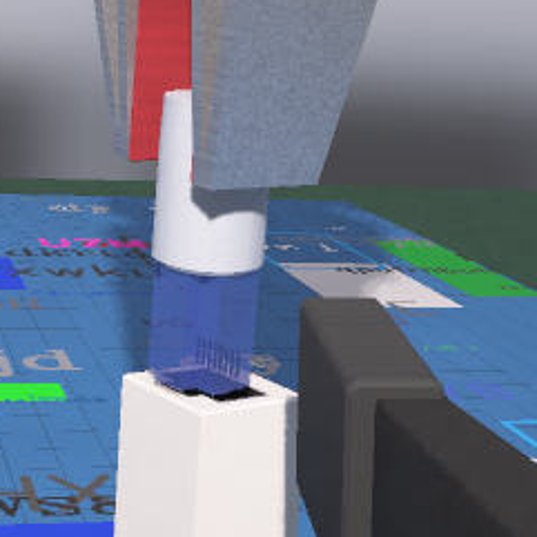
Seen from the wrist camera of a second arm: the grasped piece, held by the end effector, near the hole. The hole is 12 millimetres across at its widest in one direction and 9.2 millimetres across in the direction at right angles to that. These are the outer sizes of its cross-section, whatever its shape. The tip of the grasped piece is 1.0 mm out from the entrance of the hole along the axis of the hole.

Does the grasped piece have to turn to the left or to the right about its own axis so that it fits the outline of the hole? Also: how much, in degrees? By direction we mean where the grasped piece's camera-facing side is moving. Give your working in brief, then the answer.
Across its lower end, its midline runs from (166, 365) to (231, 392)
Matched to the hole, that would run from (171, 364) to (226, 393)
So it's rolled about 9° to the right
Final answer: 9° left
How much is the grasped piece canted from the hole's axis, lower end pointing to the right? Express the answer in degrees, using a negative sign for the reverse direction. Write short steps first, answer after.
Lower end at (198, 378)
20 mm back along its center line: (209, 223)
If it were straight, that would be at (207, 221)
The difference has a component of 2.2 px to the right
At about 8.09 px/mm, that's 2.2 / 8.09 = 0.3 mm
Its back end leans asin(0.3 / 20) = 1° that way, so its lower end points to the left
Final answer: -1
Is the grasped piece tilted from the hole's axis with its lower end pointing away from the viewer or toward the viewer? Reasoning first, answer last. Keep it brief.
If it were straight, the grasped piece would be seen about 73° from end-on
It's seen about 71° from end-on
Its back end leans 73 - 71 = 2° toward the viewer, so its lower end points away from the viewer
Final answer: away
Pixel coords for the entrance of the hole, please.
(213, 384)
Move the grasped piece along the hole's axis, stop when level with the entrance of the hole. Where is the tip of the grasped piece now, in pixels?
(197, 385)
